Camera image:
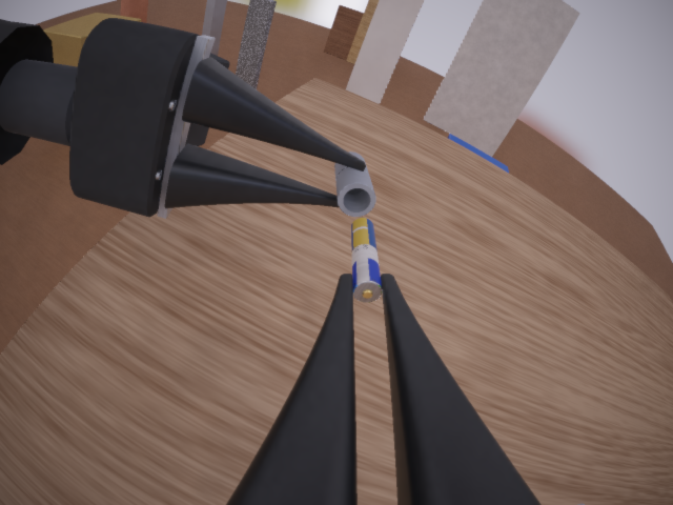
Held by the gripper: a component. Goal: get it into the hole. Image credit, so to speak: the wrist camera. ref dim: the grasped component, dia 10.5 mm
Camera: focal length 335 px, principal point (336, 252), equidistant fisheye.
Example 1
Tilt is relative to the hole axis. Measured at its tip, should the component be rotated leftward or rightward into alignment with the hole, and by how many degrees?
Leftward, 3°

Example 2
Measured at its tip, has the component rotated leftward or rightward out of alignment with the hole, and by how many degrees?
Rightward, 3°

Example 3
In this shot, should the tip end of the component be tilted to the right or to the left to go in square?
It should be tilted to the left.

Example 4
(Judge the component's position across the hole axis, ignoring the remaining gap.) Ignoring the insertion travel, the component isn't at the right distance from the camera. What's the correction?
Bring it closer to the camera.

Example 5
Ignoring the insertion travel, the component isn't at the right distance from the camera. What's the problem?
It's too far from the camera.
